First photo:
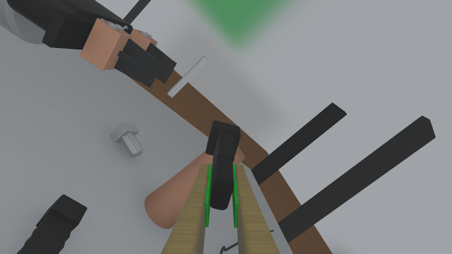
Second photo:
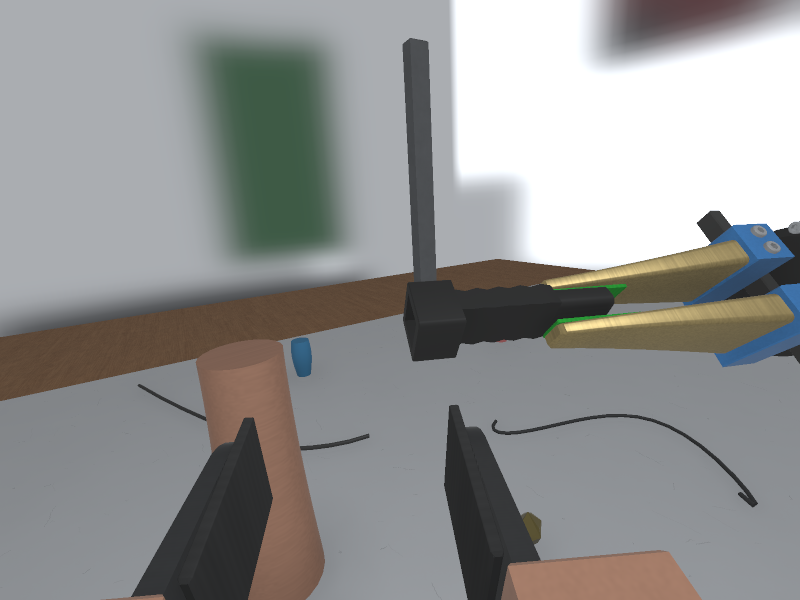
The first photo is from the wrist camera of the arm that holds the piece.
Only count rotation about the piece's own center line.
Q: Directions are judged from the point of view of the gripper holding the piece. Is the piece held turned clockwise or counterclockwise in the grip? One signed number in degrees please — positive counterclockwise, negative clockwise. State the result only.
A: -14
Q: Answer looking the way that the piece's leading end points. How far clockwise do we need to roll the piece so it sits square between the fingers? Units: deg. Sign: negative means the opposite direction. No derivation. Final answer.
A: -14
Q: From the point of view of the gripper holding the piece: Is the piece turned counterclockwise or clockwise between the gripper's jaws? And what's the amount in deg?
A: clockwise, 14°
